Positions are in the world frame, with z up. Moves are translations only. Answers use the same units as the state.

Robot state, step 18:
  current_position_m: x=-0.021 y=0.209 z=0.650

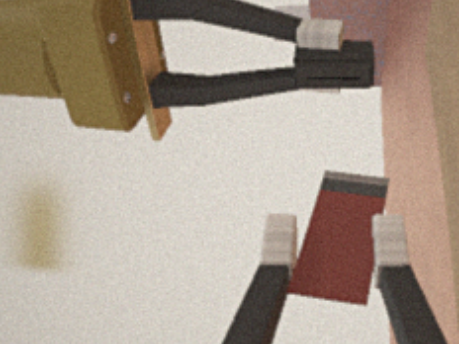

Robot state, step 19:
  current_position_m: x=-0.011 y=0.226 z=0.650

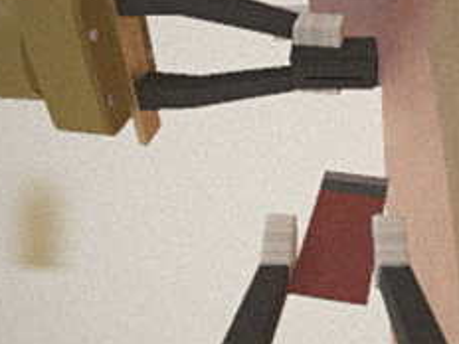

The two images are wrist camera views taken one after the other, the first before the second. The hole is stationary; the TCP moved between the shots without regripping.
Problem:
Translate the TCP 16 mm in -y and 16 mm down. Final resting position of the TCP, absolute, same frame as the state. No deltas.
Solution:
x=-0.011 y=0.210 z=0.634
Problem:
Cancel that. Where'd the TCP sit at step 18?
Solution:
x=-0.021 y=0.209 z=0.650
